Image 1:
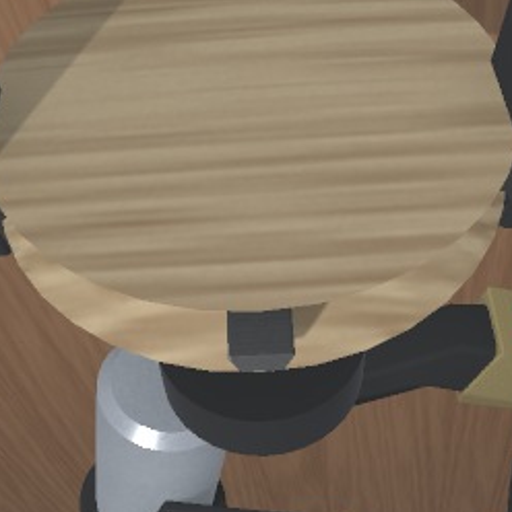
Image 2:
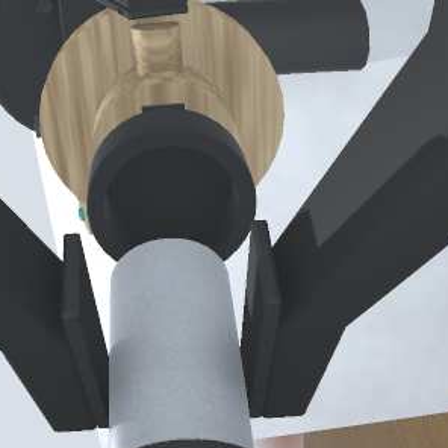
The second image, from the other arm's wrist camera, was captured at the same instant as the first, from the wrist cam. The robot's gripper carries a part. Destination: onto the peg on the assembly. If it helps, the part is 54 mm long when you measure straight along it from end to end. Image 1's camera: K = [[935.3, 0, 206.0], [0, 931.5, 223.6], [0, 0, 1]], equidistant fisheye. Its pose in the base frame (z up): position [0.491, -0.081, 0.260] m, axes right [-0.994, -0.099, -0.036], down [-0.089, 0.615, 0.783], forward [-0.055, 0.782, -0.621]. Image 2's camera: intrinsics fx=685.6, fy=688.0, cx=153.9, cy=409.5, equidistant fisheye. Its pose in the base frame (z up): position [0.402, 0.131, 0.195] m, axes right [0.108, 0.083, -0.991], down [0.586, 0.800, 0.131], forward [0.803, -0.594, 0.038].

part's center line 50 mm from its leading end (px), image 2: (161, 113)
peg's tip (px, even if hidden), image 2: (169, 276)
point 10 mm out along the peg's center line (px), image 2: (166, 241)
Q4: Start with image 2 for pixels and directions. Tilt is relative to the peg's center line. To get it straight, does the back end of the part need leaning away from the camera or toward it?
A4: Toward the camera
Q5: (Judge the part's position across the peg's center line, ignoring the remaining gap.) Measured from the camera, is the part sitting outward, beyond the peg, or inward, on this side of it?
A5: Inward
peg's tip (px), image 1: (169, 380)
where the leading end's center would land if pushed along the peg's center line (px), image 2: (172, 217)
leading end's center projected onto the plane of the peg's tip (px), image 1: (259, 377)
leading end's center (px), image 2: (171, 208)
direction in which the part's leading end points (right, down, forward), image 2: [0.03, 0.69, -0.72]
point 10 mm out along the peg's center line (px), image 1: (174, 343)
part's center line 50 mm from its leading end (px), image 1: (248, 115)
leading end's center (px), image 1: (262, 367)
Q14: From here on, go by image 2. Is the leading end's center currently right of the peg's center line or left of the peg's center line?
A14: right
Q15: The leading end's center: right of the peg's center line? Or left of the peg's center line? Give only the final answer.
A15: right
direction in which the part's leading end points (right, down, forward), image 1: [0.08, 0.65, 0.76]
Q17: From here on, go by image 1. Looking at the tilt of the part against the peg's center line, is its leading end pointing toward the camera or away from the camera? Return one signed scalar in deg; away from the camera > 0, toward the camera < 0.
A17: 2
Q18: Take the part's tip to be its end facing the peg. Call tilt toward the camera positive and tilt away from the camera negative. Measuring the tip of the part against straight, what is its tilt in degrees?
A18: -2°
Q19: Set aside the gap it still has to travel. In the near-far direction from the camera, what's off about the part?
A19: It's too far from the camera.
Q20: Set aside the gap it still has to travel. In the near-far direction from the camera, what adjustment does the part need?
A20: Move it nearer the camera.
